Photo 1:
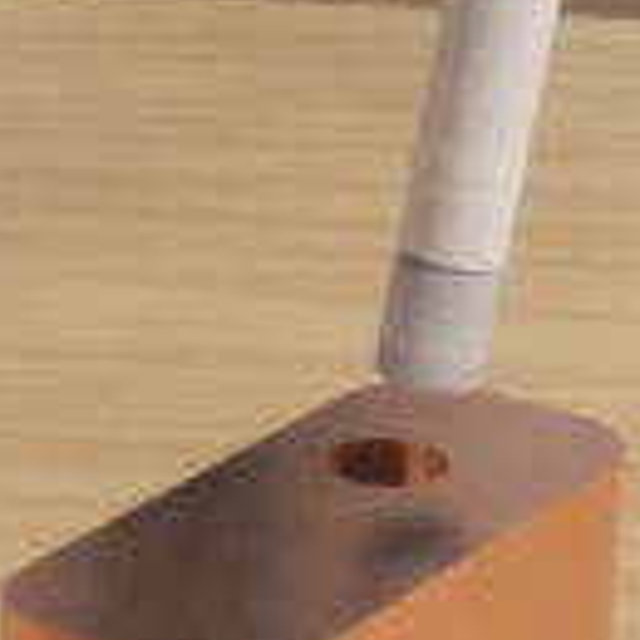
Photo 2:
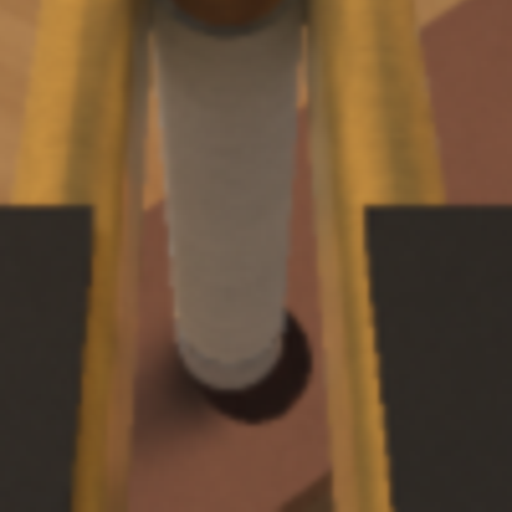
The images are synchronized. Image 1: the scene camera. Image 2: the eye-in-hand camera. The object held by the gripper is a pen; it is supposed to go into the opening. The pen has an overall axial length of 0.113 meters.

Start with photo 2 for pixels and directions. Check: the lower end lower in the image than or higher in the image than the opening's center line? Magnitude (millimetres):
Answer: Higher, 0.4 mm
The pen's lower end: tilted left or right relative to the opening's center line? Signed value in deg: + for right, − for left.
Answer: 9
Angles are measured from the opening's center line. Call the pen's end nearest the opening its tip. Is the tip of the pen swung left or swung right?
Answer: It's swung right.
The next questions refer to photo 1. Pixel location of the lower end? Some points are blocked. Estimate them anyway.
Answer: [424, 385]
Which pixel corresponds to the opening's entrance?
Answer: [385, 462]
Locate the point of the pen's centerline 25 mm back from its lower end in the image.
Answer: [484, 86]
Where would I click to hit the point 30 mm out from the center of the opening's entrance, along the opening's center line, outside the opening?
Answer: [402, 107]
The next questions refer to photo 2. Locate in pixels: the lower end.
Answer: [229, 336]
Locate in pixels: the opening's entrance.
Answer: [251, 359]
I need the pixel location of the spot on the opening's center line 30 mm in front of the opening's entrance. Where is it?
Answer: [315, 276]
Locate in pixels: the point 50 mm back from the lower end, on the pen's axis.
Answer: [228, 175]
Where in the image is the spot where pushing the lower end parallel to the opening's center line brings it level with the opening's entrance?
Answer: [217, 352]
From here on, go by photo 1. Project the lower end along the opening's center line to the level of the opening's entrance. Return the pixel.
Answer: [420, 460]
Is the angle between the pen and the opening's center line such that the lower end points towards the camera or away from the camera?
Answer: Towards
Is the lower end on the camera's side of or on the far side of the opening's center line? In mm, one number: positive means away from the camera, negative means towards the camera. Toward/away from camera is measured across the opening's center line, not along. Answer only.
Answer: 0.9
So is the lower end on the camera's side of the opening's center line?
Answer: No
